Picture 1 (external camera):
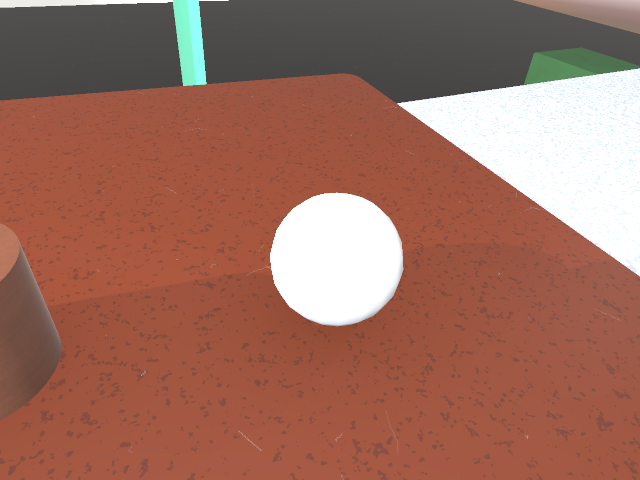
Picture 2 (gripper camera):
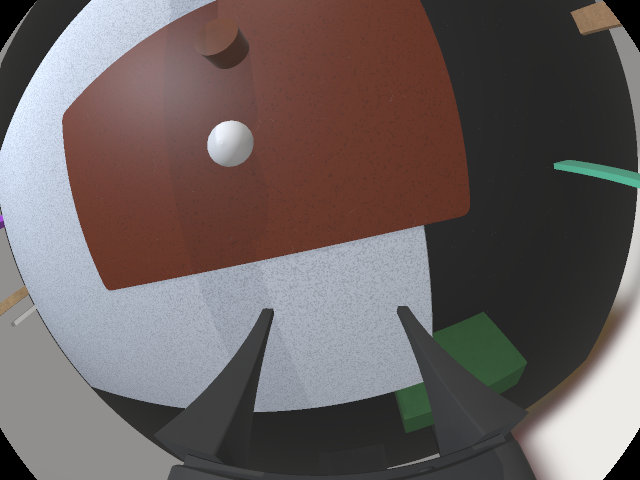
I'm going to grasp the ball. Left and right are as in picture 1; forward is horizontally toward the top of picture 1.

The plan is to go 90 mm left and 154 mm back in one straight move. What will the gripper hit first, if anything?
Nothing
